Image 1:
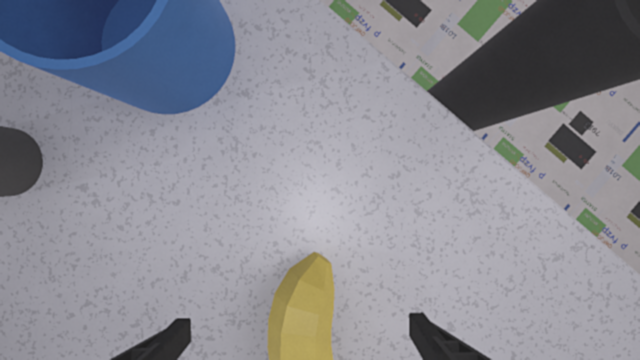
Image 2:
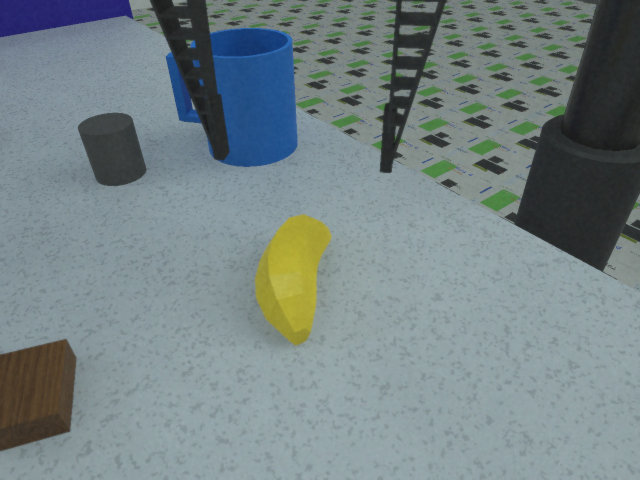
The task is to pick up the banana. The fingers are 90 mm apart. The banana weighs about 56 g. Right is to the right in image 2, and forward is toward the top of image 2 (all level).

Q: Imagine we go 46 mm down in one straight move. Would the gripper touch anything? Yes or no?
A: No
